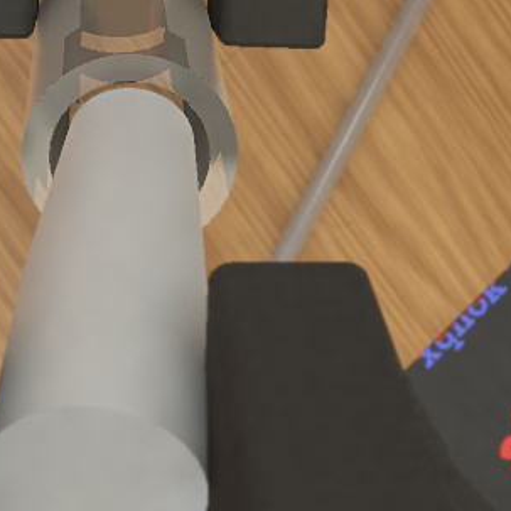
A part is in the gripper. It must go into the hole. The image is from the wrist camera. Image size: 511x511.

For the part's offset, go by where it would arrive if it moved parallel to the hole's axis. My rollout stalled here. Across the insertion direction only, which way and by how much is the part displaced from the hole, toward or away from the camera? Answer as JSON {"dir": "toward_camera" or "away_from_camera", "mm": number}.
{"dir": "toward_camera", "mm": 2}
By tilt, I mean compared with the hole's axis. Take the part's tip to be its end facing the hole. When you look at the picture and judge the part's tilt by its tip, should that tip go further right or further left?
The tip should go further left.
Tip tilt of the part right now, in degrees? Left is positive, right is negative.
-5°
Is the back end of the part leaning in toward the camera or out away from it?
away
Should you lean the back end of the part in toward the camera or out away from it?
toward
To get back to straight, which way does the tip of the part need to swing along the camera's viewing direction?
Away from the camera
